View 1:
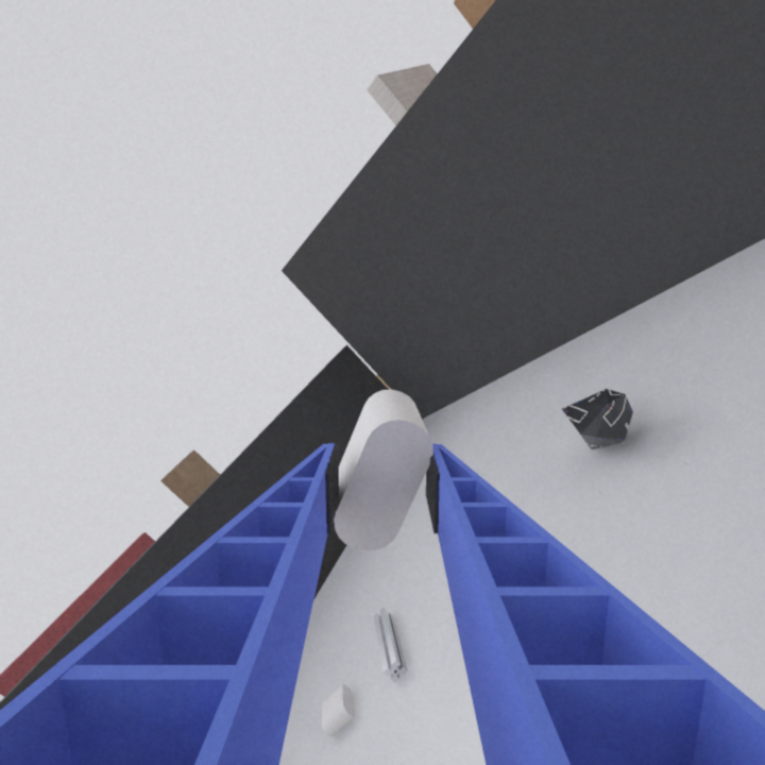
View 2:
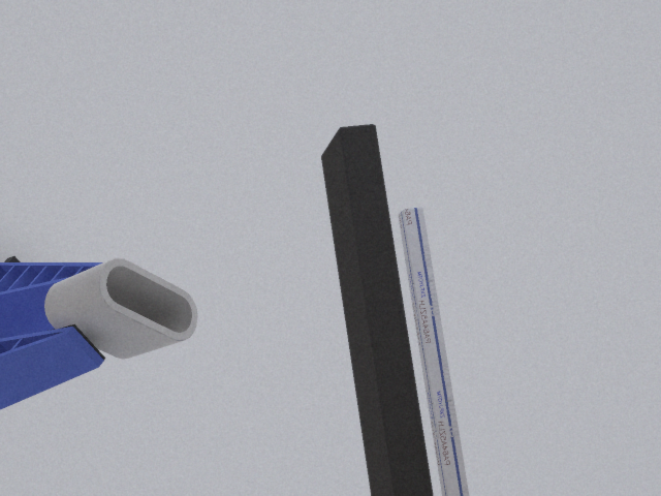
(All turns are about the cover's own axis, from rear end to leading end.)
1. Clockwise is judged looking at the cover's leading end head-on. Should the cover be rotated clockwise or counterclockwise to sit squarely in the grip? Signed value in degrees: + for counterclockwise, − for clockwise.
-22
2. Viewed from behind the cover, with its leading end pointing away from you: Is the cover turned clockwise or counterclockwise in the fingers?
clockwise
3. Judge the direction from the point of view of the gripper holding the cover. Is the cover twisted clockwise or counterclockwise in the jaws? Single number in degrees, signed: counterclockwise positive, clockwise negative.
-22
